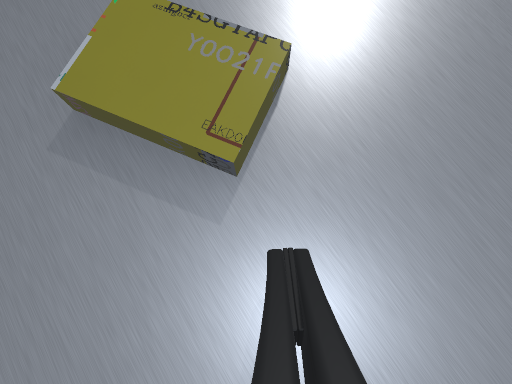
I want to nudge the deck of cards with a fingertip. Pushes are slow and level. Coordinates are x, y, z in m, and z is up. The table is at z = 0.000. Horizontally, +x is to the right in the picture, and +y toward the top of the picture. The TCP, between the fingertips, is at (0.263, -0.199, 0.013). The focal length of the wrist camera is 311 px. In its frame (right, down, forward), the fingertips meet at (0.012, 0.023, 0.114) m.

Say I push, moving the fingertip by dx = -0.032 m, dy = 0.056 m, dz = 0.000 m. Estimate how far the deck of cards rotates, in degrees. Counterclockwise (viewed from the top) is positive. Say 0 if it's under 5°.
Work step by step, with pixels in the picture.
The push goes from (287, 255) to (206, 119).
In the picture, it goes mostly up.
The center of mass is at (178, 77). Projected to the push's height, it's at (175, 72).
The push's line passes through the center of mass.
Pushing up, through the center of mass, slides it with almost no turn.
Answer: 0

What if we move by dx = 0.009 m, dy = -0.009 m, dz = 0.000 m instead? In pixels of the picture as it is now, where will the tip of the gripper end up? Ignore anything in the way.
(312, 281)

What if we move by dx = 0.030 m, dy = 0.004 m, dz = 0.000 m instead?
(368, 244)
